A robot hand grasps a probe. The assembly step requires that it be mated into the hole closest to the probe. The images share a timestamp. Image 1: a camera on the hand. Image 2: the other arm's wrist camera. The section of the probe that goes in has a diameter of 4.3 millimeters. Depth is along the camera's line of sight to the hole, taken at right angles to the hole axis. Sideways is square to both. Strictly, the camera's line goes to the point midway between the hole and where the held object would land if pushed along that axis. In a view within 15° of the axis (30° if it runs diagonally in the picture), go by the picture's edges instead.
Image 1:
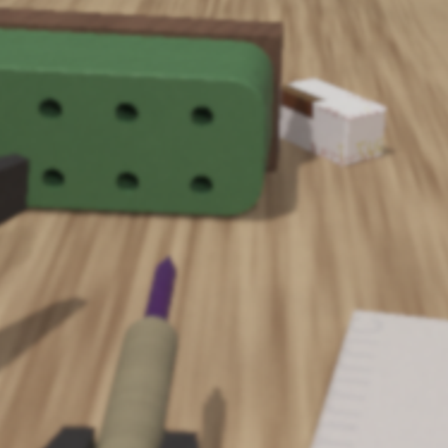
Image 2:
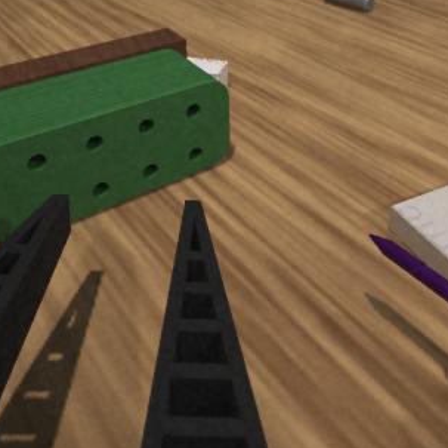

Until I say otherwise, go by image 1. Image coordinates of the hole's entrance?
(202, 116)
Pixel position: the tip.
(169, 256)
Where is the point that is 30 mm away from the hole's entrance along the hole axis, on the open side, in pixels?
(187, 157)
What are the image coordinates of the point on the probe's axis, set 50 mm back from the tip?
(137, 405)
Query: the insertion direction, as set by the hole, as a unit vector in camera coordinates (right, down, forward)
[-0.04, -0.34, 0.94]
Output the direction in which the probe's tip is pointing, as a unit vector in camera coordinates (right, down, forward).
[-0.09, -0.34, 0.94]
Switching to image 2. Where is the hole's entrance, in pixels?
(193, 111)
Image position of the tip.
(369, 234)
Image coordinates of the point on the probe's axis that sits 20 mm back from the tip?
(432, 280)
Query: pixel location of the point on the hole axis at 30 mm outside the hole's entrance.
(236, 147)
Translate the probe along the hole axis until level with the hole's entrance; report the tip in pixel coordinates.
(202, 103)
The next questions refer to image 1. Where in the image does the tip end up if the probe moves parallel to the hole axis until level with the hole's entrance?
(217, 109)
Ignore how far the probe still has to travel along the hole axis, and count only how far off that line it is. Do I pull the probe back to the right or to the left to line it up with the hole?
left
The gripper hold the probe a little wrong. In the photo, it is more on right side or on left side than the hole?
Right side
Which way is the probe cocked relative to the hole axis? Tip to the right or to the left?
left
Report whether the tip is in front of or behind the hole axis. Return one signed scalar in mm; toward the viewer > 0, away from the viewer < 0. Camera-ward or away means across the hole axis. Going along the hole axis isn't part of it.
3
